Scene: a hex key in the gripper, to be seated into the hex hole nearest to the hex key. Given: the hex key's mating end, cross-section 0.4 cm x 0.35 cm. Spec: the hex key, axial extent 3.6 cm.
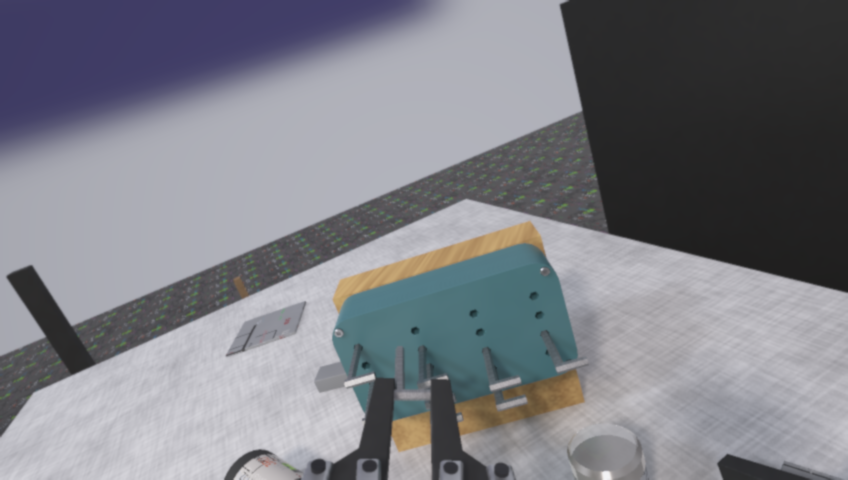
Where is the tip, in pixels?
(400, 348)
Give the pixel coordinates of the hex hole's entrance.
(415, 331)
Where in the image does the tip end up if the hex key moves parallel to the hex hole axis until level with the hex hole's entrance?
(401, 324)
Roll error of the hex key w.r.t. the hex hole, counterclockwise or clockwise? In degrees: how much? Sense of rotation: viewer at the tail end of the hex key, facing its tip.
Hard to tell from this view: somewhere between 42 degrees clockwise and 10 degrees clockwise. A closer look or another angle would help.
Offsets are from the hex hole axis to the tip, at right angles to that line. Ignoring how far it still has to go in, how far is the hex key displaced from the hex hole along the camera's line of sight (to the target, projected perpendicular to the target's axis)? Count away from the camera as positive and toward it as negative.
-3.3 mm
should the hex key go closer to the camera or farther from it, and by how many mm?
farther from the camera, 3.3 mm
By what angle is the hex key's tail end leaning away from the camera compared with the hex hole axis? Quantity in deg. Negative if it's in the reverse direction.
-1
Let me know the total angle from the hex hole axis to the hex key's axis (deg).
2
